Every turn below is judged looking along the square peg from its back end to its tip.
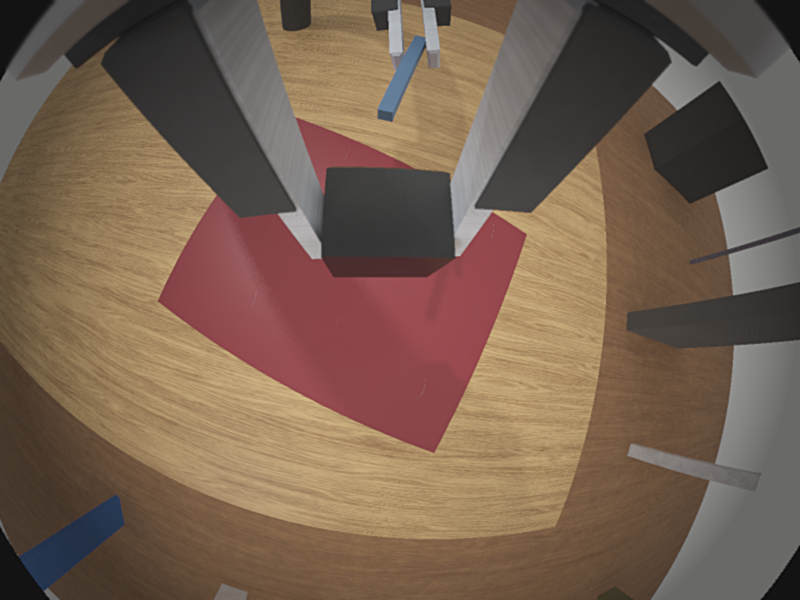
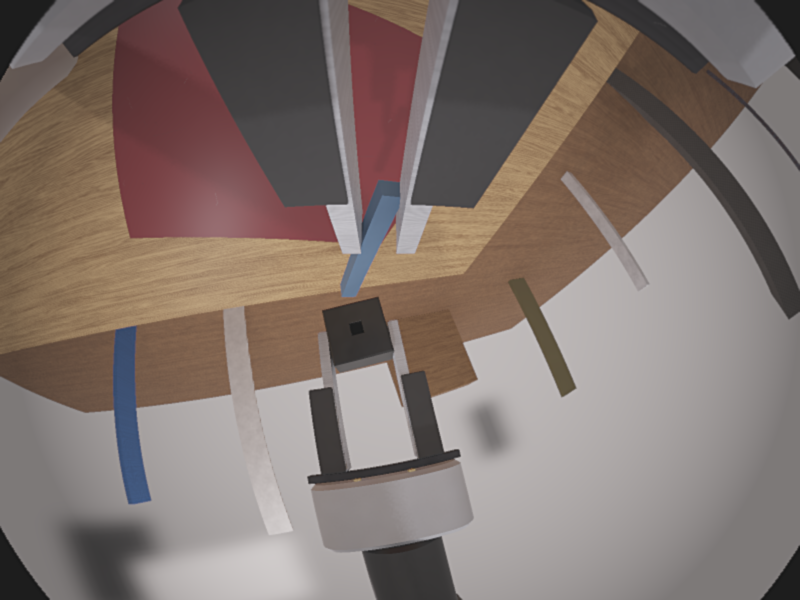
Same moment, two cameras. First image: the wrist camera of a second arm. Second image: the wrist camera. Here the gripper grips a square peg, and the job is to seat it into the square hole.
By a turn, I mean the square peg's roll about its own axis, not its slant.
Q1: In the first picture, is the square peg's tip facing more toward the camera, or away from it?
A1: Toward
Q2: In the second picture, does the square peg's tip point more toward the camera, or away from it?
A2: Away
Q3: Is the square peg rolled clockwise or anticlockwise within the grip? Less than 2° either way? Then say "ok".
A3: Anticlockwise
